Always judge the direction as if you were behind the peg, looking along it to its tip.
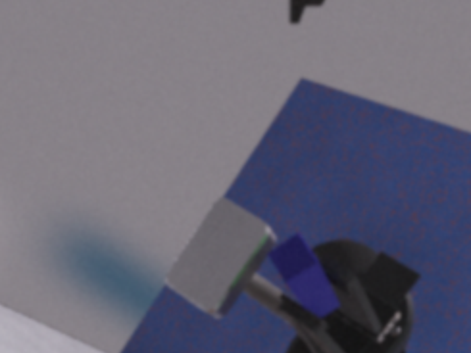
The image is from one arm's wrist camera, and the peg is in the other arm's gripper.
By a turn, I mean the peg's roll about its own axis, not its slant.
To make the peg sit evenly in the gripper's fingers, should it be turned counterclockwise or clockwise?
Clockwise
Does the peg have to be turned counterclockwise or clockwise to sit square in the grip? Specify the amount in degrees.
22.7° clockwise
